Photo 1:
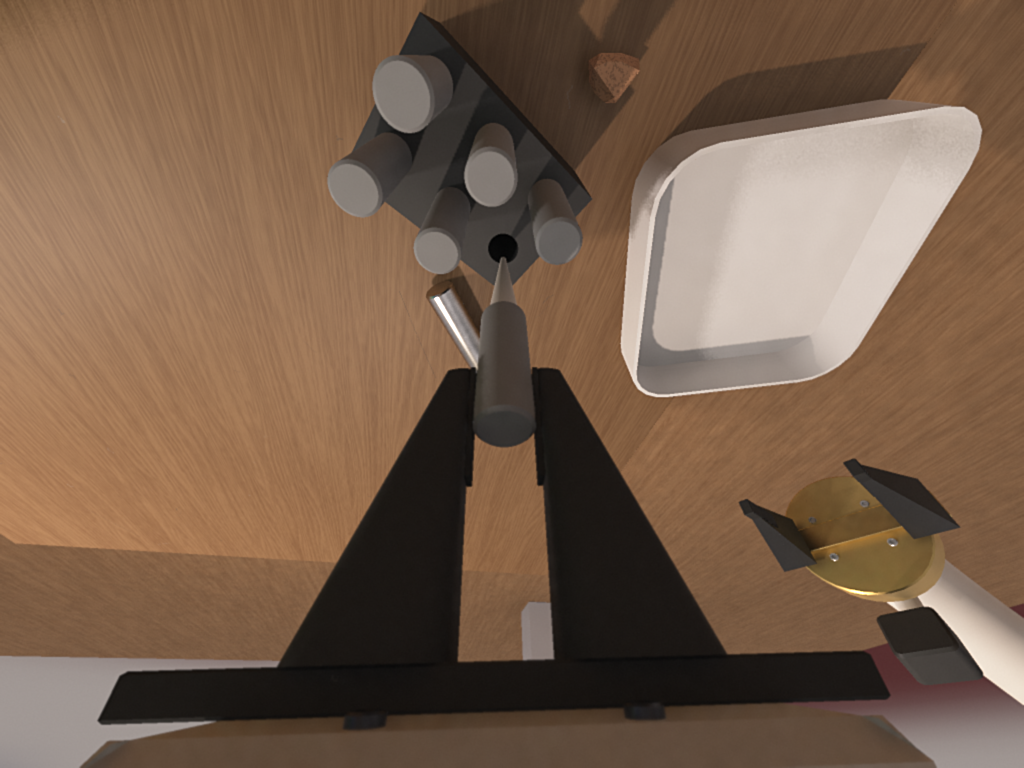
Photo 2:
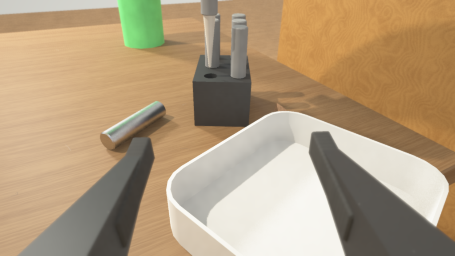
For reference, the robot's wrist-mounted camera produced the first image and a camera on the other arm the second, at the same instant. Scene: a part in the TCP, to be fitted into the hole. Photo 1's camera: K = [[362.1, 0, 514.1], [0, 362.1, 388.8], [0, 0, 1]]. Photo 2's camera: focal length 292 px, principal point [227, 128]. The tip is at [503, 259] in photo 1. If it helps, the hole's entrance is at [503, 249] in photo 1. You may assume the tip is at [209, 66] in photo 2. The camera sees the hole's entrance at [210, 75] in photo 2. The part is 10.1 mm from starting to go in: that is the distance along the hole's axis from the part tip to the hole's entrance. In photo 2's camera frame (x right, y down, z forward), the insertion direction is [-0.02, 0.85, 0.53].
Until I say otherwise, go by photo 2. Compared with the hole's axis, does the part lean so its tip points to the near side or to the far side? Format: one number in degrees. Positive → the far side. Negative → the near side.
0
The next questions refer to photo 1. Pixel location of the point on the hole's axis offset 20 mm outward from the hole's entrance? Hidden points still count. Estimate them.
[503, 267]
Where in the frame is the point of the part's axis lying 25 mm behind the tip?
[503, 285]
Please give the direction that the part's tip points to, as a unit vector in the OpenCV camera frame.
[-0.03, -0.68, 0.74]
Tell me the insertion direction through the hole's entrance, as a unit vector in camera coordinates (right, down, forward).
[-0.03, -0.68, 0.74]
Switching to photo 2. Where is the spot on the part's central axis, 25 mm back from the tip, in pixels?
[209, 42]
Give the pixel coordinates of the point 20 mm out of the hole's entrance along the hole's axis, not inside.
[210, 57]
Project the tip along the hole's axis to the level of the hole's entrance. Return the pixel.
[210, 76]
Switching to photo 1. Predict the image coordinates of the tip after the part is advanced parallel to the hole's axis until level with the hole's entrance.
[503, 250]
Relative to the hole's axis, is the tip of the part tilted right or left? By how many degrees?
0°
